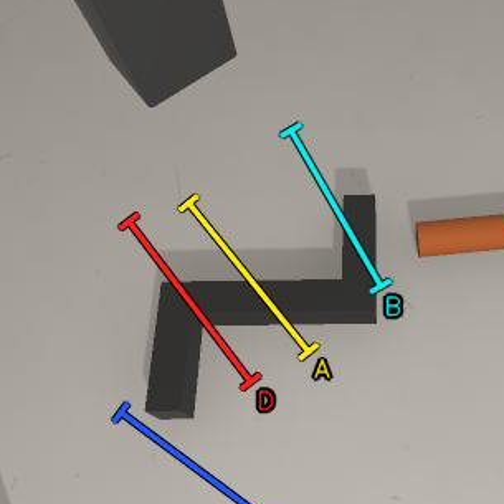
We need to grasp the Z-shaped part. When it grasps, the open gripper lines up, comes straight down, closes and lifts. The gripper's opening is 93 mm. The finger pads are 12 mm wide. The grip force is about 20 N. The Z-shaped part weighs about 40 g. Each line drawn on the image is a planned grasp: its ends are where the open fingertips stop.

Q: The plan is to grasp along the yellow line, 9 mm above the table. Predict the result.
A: It's held firmly, and lifts cleanly.
